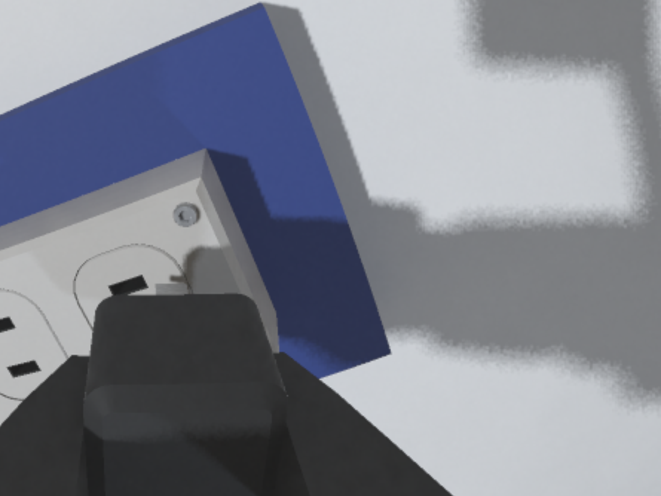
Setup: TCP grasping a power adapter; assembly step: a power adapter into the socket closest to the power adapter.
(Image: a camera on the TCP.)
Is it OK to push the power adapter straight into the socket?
Not yet. Tilt the power adapter's rear end 8° left and 3° farther from the camera, pivoting on its tip. Roll it 24° counterclockwise, as seen from its rear end. Shift the power adapter 6.3 mm left and 4.0 mm farther from the camera. Then push it straight in.

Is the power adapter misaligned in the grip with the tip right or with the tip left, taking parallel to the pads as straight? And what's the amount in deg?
0°

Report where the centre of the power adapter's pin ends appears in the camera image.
(170, 313)

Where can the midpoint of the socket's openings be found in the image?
(140, 310)

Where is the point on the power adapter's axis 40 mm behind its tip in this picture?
(181, 440)

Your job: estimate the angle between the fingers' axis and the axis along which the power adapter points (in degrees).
1°

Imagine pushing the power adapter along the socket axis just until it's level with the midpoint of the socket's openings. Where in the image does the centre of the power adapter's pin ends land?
(172, 302)
